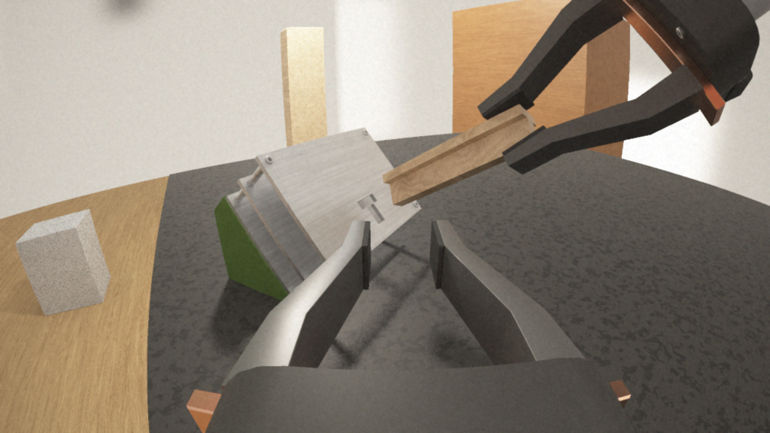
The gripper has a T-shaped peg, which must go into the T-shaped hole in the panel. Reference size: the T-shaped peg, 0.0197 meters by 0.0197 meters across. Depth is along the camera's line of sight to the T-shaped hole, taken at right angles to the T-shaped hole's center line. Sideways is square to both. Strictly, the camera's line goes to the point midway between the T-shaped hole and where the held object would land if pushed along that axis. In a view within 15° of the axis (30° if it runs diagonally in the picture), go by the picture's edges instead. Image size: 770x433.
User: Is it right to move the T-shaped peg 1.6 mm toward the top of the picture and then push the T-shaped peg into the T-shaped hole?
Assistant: Not yet. That move goes the wrong way. Swing the T-shaped peg's back end 7.9 degrees toward the top of the picture and 6.5 degrees further from the camera, pivoting on its tip. Roll it 29.5 degrees anticlockwise, as seen from its back end. Shift the T-shaped peg 1.6 mm toward the bottom of the picture. Then push it straight in.
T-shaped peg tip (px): (395, 191)
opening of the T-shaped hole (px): (373, 209)
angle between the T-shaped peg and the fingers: 10.2 degrees
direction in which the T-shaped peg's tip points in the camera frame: [-0.70, 0.30, 0.65]
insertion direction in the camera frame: [-0.68, 0.46, 0.58]
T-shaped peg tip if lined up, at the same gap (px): (396, 193)
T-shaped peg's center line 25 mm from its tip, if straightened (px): (423, 171)
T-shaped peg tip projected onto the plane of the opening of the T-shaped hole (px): (372, 207)
